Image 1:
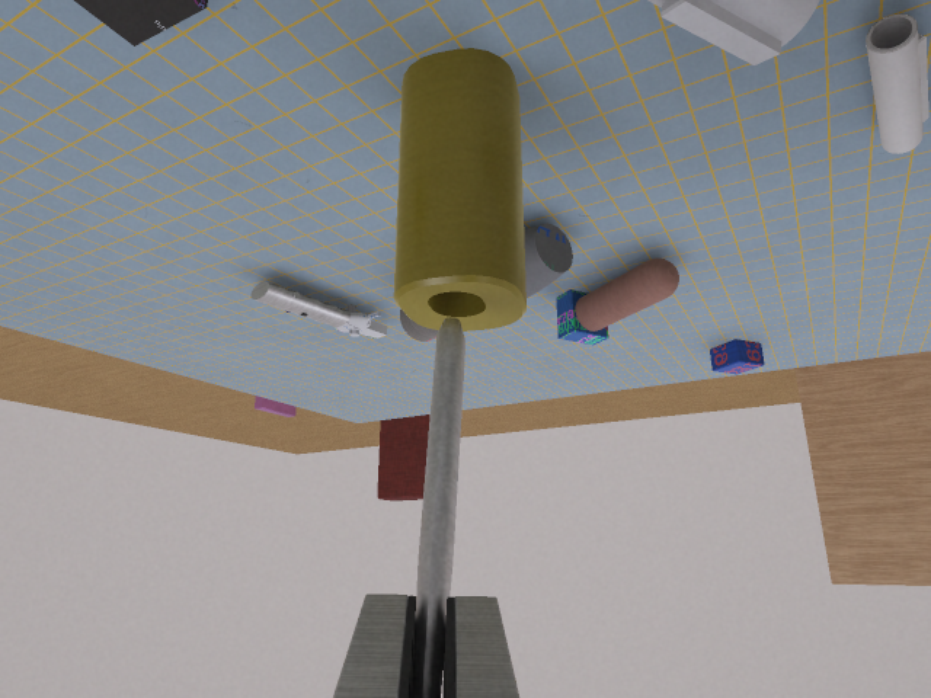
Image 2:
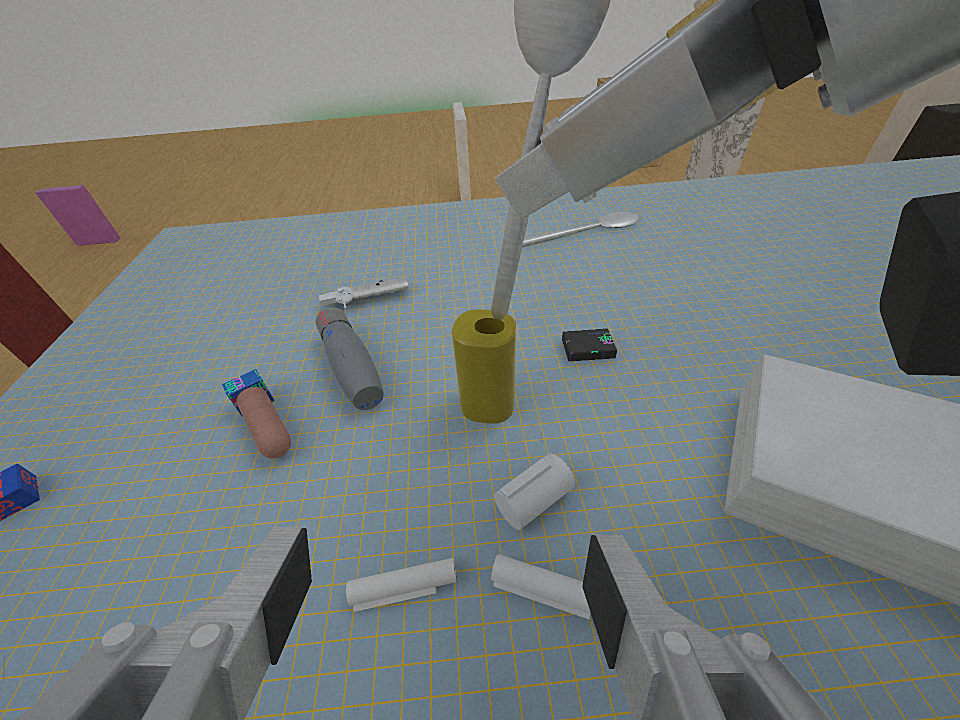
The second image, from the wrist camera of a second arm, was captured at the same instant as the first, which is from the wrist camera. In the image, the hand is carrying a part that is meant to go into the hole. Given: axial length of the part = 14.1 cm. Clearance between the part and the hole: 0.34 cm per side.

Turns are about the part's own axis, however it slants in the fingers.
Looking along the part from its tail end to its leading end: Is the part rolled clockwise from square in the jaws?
No
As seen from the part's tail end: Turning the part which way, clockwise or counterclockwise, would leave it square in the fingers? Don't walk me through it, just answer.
Clockwise
